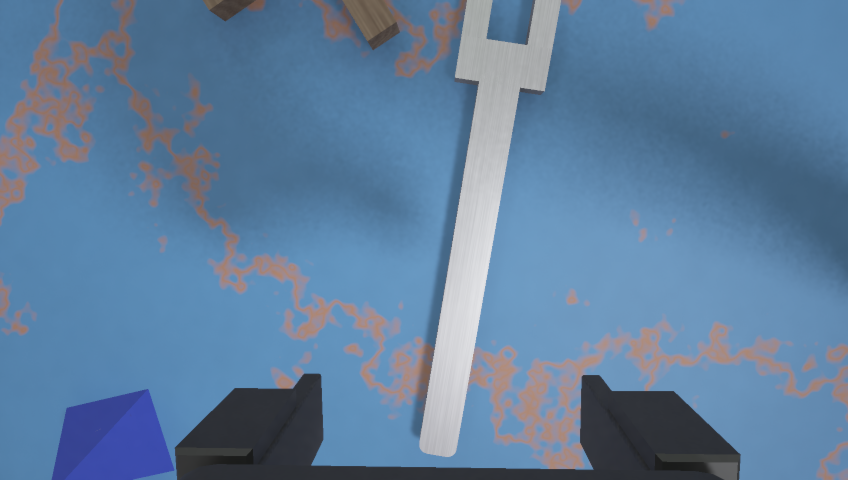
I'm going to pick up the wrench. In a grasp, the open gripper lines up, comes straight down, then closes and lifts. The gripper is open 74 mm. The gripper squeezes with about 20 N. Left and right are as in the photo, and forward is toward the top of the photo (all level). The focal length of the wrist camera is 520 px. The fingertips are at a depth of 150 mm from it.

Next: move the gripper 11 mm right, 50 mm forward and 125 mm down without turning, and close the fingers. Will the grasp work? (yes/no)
no

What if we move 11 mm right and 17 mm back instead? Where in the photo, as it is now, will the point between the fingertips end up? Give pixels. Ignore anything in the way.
(486, 463)

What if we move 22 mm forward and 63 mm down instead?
(449, 287)
